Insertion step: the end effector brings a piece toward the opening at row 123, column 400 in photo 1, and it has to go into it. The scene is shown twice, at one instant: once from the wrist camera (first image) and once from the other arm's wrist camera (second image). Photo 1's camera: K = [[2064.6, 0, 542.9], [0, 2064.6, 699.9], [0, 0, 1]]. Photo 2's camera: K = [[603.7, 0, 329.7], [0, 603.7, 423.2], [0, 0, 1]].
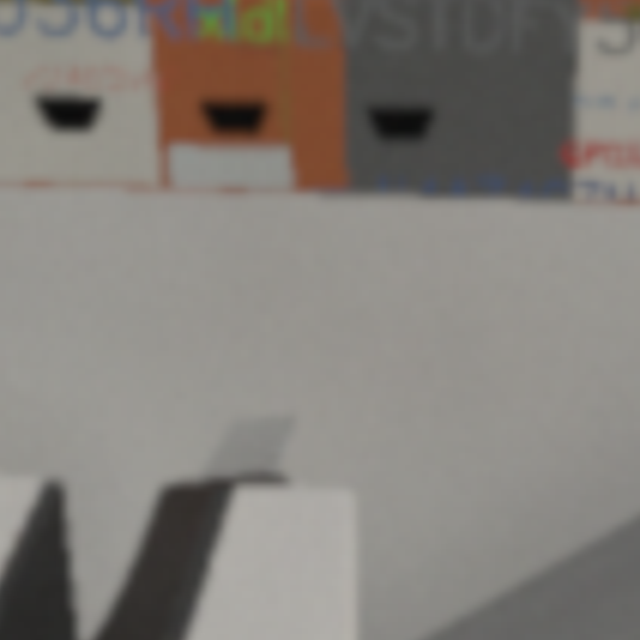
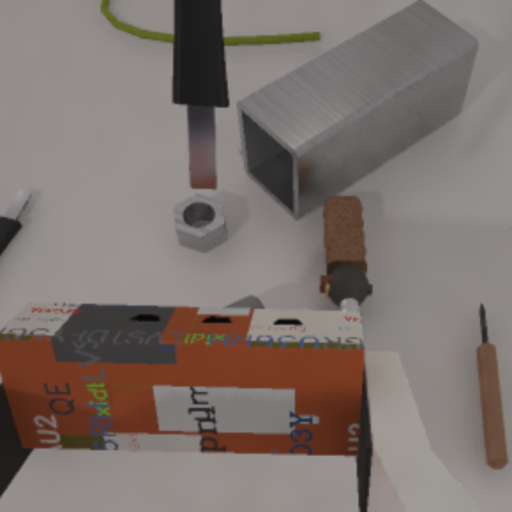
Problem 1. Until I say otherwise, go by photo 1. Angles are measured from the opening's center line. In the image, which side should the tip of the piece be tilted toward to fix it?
Left
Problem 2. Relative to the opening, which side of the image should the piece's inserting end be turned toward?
Left
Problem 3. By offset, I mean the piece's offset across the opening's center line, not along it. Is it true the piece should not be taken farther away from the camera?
Yes
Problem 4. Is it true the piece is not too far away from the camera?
No
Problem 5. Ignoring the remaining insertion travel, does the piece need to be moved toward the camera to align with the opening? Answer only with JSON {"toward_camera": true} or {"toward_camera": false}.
{"toward_camera": true}
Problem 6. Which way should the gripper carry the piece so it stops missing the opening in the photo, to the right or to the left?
It should carry it to the right.
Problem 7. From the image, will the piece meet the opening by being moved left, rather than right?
No
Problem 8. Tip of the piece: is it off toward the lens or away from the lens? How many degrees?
Away from the lens, 5°
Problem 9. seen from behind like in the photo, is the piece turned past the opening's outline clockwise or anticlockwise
anticlockwise
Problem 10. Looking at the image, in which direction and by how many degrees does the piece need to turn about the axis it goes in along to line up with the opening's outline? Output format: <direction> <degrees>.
clockwise 10
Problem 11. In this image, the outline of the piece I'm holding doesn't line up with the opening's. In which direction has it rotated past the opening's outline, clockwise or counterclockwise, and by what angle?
Counterclockwise, 10°.
